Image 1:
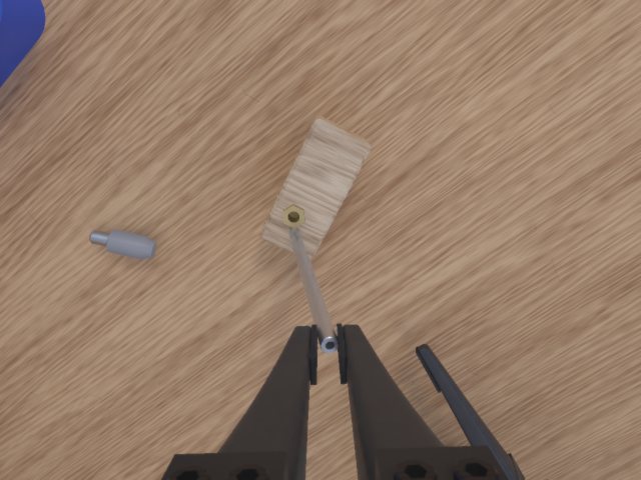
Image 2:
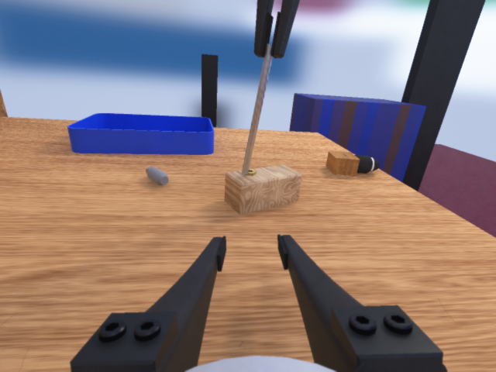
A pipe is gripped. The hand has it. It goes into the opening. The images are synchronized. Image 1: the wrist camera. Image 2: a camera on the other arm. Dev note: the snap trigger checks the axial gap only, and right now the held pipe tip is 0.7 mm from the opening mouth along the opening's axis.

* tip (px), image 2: (244, 172)
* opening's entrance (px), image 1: (293, 217)
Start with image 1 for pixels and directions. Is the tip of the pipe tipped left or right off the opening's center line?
left
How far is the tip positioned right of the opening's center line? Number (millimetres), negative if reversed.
+2.3
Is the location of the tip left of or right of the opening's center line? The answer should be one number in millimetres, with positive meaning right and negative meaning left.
+2.3
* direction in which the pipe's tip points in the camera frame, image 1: [-0.16, -0.35, 0.92]
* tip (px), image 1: (294, 233)
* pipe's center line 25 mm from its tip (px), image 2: (249, 151)
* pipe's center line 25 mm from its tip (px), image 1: (299, 248)
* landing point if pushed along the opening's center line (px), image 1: (294, 233)
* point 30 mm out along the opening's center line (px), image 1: (290, 231)
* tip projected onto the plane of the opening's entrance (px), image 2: (244, 173)
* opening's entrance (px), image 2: (249, 171)
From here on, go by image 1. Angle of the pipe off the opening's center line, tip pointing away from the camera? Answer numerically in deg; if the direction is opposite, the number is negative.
-0.2
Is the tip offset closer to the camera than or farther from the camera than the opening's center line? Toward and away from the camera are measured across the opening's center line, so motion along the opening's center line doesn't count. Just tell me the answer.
farther
